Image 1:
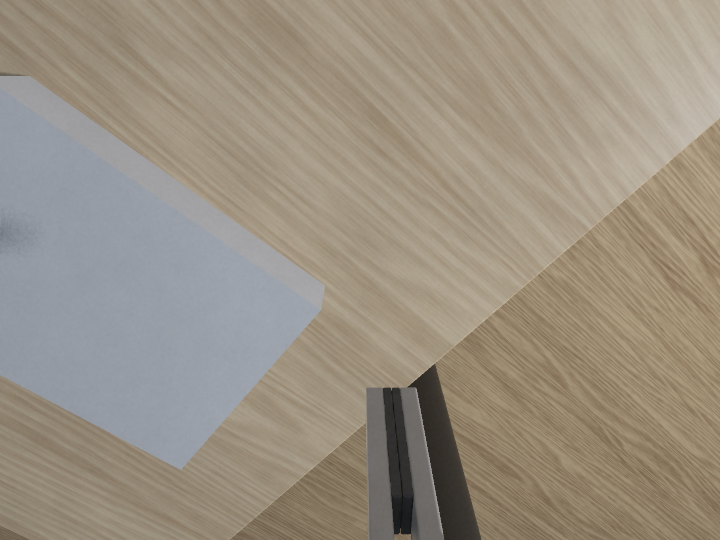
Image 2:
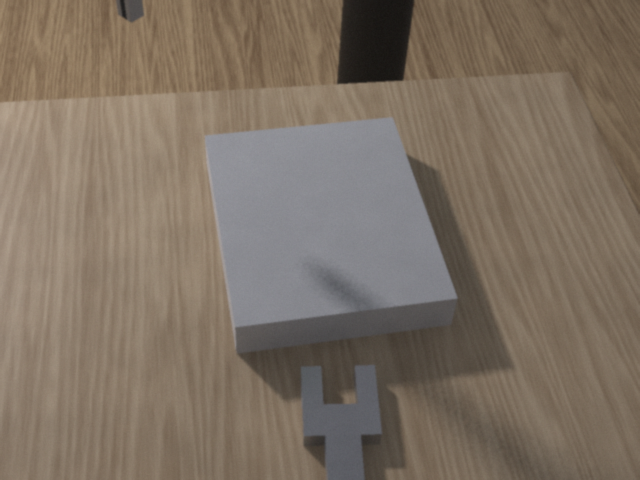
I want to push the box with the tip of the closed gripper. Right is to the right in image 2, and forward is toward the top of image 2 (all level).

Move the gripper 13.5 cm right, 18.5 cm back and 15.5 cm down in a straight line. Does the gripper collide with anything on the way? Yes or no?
Yes
